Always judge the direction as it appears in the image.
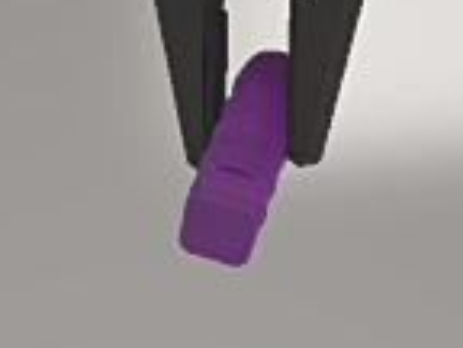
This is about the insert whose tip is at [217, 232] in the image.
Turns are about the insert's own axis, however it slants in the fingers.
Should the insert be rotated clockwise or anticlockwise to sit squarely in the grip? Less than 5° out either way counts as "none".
Anticlockwise

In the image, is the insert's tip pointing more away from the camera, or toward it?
Toward
